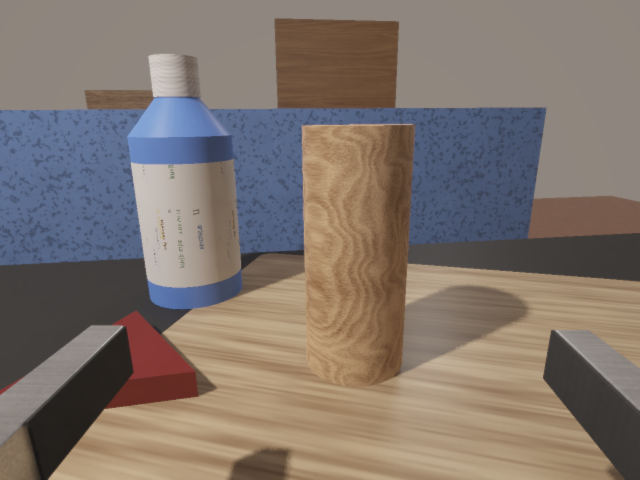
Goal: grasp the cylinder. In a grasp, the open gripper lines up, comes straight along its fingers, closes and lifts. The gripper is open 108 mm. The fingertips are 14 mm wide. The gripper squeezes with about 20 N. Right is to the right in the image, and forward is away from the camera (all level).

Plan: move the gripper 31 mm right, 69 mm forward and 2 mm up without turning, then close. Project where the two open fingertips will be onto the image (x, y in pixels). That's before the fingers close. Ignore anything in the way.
(274, 258) and (530, 259)

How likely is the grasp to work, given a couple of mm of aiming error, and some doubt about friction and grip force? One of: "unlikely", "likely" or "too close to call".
unlikely

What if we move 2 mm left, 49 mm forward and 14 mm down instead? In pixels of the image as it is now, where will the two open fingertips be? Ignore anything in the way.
(188, 311) and (466, 313)

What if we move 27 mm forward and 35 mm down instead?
(179, 394) and (488, 399)
